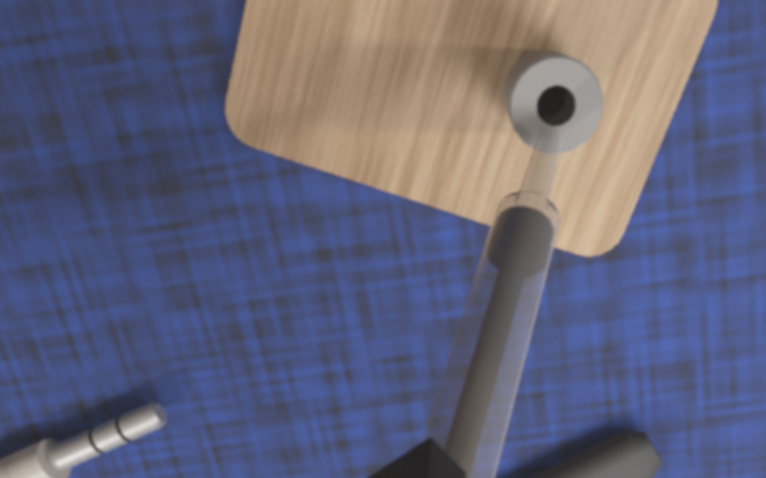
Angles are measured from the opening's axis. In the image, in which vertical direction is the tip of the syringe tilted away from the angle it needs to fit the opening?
Up
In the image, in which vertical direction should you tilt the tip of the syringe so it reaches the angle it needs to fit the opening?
Down
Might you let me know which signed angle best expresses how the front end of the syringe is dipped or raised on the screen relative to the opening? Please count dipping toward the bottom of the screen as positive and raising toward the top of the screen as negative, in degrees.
-30°
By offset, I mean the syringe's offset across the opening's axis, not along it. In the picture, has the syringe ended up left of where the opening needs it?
Yes
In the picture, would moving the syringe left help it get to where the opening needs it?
No
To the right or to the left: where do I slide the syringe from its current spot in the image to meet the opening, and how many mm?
To the right, 1 mm
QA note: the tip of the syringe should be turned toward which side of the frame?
Left
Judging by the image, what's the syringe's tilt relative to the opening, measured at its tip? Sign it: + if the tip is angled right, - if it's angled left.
13°
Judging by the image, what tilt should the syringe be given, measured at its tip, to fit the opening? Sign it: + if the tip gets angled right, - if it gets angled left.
-13°
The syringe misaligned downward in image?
Yes
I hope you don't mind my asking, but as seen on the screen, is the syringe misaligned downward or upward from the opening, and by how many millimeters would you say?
Downward, 4 mm
